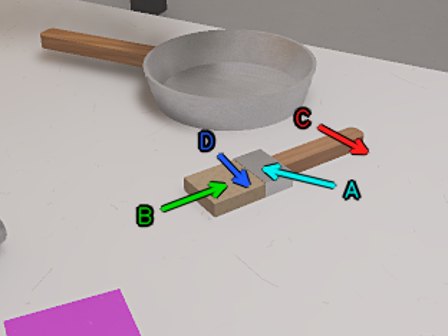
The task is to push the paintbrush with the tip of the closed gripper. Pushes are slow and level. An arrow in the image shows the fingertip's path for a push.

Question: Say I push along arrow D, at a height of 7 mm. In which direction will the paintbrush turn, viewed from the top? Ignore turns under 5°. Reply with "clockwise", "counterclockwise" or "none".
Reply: counterclockwise
